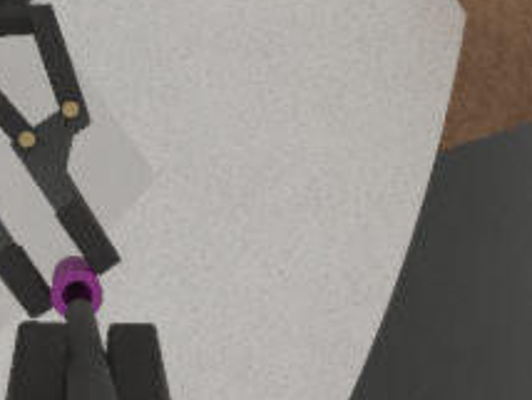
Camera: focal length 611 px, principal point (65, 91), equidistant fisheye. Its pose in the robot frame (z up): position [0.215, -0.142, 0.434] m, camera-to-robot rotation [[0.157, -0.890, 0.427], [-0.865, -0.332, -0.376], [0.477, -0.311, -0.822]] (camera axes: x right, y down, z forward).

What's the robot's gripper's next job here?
It's lined up and straight, so guide it straight in.

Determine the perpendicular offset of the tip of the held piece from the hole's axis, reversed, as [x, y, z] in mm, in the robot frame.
[-0.1, 0.0, 0.0]

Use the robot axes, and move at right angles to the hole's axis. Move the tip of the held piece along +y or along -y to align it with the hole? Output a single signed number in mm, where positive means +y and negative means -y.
0.0

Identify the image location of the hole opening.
(77, 295)

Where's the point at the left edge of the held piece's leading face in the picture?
(65, 313)

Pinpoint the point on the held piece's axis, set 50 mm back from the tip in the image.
(90, 386)

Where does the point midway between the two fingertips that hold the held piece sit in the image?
(86, 344)

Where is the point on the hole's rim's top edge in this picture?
(77, 281)

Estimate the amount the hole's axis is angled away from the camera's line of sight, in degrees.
11.1°

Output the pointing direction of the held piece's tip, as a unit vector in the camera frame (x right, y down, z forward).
[-0.01, 0.14, 0.99]

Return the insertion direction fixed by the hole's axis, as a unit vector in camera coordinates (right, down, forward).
[-0.01, 0.14, 0.99]

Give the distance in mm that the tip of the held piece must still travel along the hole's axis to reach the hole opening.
Unclear from nearly end-on: probably 12 to 29 mm. A side view would help.

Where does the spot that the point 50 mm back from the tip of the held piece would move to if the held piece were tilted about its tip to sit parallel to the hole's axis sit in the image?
(89, 386)

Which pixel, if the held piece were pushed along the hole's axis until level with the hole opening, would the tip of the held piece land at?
(77, 295)
